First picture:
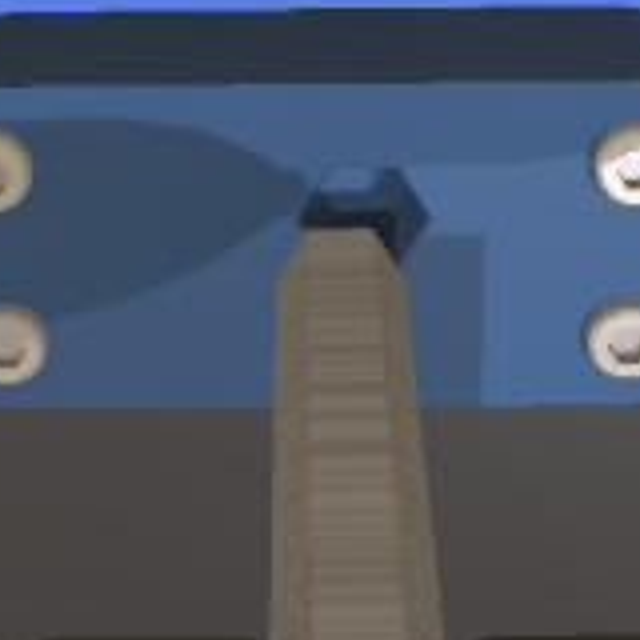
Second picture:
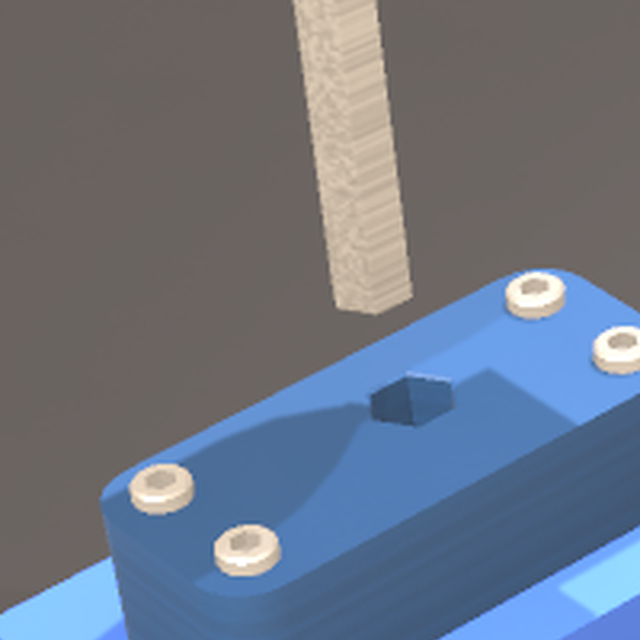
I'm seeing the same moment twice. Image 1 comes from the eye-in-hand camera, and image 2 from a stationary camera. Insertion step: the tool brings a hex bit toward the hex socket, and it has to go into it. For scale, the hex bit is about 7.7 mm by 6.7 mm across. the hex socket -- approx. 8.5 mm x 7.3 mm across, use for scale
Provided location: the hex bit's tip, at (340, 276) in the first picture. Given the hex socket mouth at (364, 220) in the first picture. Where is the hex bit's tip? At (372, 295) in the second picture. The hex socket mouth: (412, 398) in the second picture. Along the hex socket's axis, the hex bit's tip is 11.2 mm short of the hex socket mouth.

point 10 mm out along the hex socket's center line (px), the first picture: (365, 290)
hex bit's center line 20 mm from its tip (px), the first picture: (348, 445)
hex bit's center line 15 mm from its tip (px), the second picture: (353, 148)
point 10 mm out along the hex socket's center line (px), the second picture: (399, 307)
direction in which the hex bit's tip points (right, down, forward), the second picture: [0.03, 0.80, 0.59]
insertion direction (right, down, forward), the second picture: [0.04, 0.78, 0.62]
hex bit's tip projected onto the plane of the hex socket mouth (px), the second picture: (387, 398)
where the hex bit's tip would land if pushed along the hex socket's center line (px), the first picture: (341, 198)
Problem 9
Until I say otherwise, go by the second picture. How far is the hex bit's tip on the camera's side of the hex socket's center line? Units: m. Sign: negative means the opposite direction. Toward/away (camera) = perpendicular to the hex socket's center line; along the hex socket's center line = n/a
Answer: -0.0005
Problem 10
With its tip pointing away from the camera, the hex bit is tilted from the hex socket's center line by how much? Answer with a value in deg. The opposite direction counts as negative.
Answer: -1.6
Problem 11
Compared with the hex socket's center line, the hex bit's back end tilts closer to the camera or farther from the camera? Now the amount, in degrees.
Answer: 1.6° farther
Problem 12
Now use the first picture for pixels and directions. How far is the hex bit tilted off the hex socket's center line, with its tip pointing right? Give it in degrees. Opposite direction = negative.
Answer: -1.6
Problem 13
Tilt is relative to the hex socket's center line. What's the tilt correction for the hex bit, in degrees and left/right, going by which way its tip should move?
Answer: 1.6° right
